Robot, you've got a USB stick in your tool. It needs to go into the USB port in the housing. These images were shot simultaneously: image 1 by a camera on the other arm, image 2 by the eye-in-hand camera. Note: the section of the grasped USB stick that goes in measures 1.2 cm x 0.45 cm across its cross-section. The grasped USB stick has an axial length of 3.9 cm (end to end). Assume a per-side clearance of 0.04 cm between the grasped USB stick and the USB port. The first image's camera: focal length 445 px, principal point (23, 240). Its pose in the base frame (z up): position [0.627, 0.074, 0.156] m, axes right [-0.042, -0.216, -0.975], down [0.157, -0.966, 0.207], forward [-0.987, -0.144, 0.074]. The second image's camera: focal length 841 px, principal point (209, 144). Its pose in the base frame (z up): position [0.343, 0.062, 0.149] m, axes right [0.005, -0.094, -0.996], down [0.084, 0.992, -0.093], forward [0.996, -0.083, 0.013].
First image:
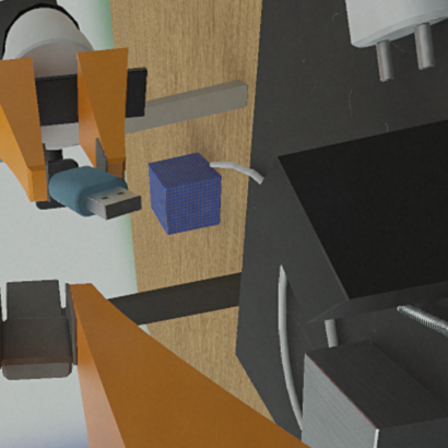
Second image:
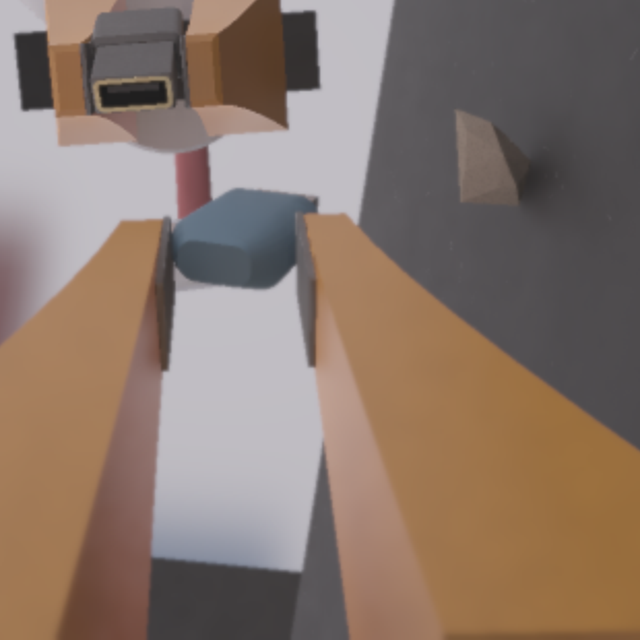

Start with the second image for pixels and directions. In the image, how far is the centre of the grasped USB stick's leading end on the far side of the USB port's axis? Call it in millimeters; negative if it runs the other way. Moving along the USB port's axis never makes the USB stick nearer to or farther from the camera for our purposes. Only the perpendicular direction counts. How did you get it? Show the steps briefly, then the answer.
The second image: tip at (287, 203), USB port at (133, 94)
The first image: tip at (123, 208), USB port at (32, 287)
Let g be the gap along the axis, d the offset away from the second image's camera, and s the offset to the right in the second image
s ≈ 28.2 mm
In the second image it looks 16.4 mm out along the axis: 0.51 g + 0.85 d - 0.15 s = 16.4
In the first image it looks 21.1 mm out along the axis: 0.81 g + 0.59 d + 0.04 s = 21.1
Solving: g = 12.4 mm, d = 16.8 mm
Final answer: 16.8
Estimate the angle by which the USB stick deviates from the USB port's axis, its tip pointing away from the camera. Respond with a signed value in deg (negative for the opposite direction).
25
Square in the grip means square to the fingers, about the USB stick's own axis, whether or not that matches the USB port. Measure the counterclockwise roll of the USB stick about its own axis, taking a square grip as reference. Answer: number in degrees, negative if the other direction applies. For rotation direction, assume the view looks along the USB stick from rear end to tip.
-4
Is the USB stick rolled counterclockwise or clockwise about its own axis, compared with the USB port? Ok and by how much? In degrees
Clockwise, 2°
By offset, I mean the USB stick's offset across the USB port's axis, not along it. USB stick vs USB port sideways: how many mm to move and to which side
28.2 mm, left
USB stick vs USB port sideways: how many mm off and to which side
28.2 mm, right
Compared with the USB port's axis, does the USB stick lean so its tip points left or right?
Right
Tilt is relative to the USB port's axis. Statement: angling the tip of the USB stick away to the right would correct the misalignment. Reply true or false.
false
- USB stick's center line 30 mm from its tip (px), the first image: (77, 185)
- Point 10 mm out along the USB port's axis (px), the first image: (31, 261)
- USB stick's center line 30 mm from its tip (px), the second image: (234, 246)
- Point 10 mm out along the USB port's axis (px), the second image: (129, 123)
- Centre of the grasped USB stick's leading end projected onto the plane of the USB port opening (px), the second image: (281, 164)
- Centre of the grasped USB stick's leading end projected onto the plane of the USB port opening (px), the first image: (132, 240)
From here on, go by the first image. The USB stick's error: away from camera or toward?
Toward the camera.
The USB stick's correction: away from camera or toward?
Away from the camera.
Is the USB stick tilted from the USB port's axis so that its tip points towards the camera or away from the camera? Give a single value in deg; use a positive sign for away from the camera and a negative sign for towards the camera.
-23
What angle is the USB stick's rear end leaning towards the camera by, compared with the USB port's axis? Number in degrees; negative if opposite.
-23
